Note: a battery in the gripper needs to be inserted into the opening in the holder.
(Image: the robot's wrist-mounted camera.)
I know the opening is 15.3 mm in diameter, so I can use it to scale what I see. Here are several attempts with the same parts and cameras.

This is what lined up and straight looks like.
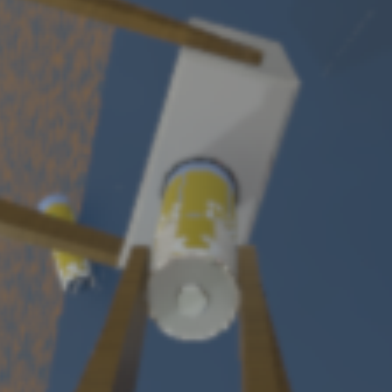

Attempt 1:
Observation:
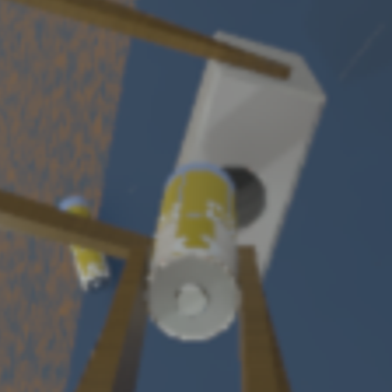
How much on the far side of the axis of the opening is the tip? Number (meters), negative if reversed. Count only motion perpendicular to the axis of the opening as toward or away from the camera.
-0.005
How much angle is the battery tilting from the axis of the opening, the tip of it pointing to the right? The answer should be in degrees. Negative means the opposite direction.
0
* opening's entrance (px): (232, 199)
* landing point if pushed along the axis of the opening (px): (201, 176)
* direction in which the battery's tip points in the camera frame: [0.06, -0.28, 0.96]

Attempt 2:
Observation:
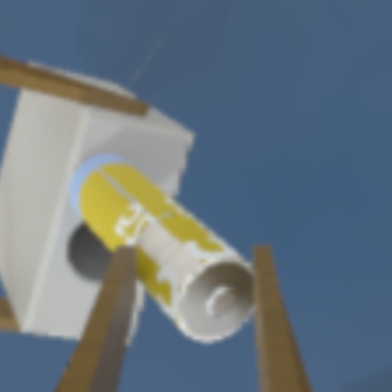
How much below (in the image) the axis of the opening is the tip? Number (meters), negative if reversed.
-0.014
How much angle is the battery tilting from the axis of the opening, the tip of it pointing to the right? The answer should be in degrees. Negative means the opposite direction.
-6
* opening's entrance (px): (104, 248)
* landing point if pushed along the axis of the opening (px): (100, 185)
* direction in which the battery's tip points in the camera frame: [-0.42, -0.33, 0.85]

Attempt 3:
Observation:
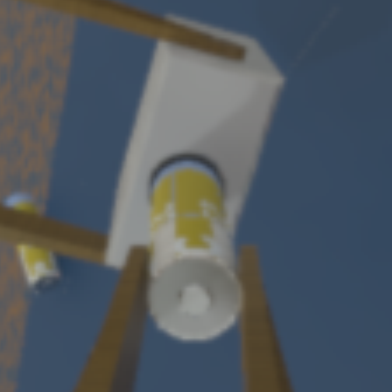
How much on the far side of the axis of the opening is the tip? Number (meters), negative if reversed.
0.000
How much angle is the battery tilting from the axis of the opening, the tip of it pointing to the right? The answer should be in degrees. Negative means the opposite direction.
0
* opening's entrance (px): (186, 189)
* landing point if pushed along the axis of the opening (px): (186, 191)
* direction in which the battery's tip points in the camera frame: [0.00, -0.29, 0.96]

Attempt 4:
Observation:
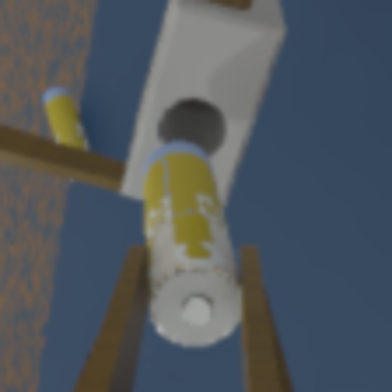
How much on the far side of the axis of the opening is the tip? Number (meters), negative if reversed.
0.001
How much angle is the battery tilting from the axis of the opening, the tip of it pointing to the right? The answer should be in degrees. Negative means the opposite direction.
-6
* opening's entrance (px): (193, 130)
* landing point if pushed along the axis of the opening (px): (182, 131)
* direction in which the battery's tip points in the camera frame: [-0.04, -0.40, 0.92]

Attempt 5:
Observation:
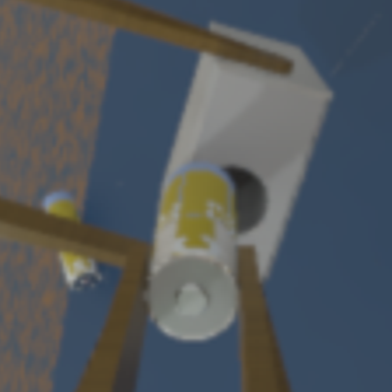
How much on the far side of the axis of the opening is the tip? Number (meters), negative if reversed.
-0.003
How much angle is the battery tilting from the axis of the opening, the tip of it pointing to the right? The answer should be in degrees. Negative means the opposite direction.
1
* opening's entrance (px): (232, 202)
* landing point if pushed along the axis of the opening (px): (199, 191)
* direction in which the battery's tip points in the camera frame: [0.06, -0.28, 0.96]

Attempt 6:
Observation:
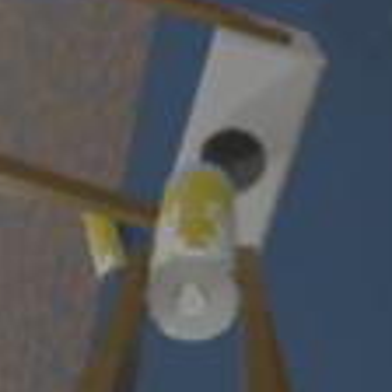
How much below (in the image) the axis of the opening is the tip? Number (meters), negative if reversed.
0.002
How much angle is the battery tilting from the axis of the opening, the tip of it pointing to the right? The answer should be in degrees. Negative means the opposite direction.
-2
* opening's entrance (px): (232, 162)
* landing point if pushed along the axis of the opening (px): (204, 171)
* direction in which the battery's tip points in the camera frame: [0.06, -0.28, 0.96]

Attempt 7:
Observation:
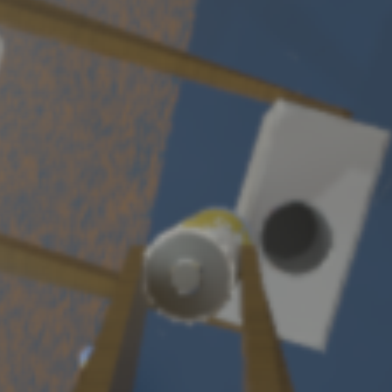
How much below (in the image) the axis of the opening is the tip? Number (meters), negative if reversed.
0.000
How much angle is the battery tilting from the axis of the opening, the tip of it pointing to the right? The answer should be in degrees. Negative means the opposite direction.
5
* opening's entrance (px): (296, 239)
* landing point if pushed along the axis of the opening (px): (218, 239)
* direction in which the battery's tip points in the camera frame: [0.16, -0.02, 0.99]
